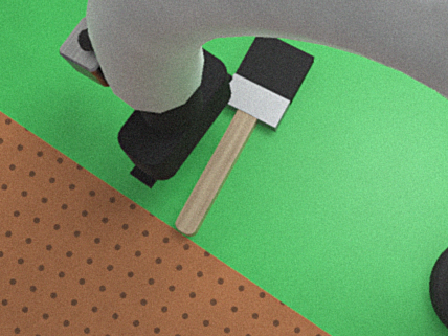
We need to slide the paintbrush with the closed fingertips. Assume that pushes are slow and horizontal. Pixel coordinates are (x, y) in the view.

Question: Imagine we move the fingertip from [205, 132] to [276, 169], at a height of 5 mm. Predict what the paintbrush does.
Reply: It slides, and turns counterclockwise by about 35° (seen from above).
